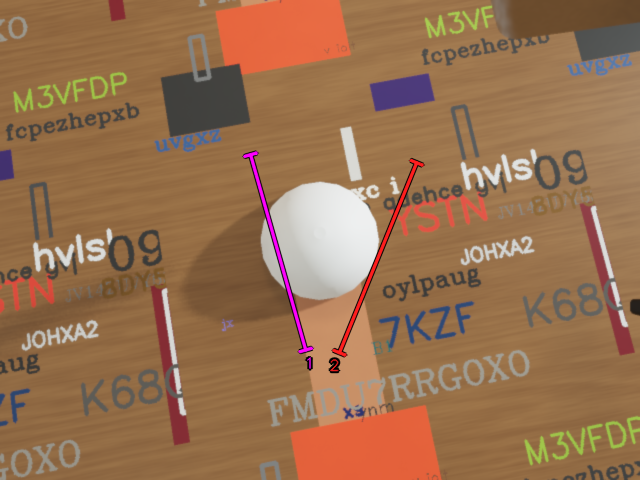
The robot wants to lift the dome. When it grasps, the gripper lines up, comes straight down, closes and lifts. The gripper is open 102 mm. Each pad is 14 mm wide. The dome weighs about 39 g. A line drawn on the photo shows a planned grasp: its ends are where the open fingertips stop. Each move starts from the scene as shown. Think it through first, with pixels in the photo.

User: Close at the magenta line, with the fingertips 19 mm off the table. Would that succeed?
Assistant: Open fingertips: (250, 154) and (305, 349)
Way in: clear.
The fingers overlap it by 8 mm from their tips.
They meet a corner or a slope.
That's too steep for friction to hold.
Answer: No.

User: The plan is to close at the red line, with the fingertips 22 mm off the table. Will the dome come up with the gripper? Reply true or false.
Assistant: Open fingertips: (339, 352) and (416, 162)
Way in: clear.
Between the pads: nothing. They close 1 mm short of it.
Answer: false
